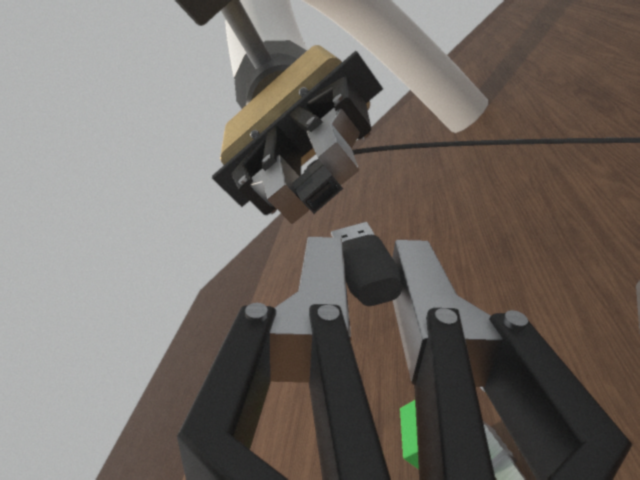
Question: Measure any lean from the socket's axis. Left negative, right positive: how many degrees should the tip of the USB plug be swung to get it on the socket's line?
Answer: -4°
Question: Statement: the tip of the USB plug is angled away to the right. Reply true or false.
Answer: true
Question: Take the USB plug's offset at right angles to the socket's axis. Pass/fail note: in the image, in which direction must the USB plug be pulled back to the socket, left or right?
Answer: Left
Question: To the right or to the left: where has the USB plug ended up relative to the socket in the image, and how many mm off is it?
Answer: To the right, 2.2 mm
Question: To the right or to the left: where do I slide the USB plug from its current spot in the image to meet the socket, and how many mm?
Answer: To the left, 2.2 mm
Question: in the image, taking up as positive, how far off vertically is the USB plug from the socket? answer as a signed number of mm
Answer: -2.8 mm
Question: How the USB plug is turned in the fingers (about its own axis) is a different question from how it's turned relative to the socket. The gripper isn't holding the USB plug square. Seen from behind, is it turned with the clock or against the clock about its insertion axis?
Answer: It's turned against the clock.
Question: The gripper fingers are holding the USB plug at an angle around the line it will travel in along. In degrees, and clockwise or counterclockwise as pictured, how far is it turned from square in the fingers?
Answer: 15 degrees, counterclockwise
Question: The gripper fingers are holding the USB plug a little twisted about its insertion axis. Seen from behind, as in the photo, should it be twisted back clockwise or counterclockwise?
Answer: Clockwise
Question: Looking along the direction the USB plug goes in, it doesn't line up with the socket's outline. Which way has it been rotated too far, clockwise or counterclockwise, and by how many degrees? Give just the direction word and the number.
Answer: clockwise 27
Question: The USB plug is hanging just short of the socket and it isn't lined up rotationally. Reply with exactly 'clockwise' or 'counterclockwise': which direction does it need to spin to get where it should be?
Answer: counterclockwise
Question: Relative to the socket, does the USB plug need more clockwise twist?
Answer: No.
